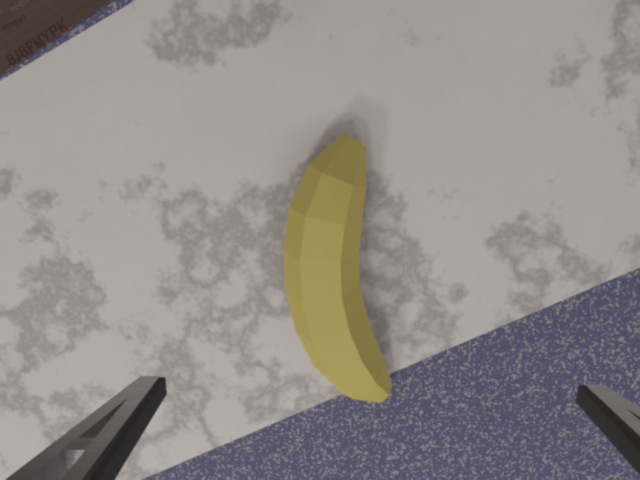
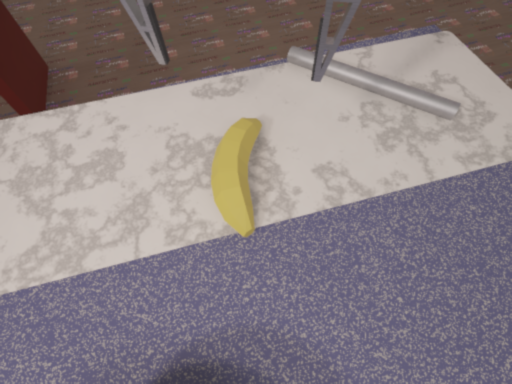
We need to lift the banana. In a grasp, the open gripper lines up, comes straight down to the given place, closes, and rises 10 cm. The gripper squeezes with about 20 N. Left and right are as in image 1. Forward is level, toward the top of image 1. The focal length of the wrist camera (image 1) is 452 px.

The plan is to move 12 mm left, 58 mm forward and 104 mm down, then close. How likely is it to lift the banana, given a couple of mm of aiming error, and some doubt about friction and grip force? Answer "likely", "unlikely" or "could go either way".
unlikely
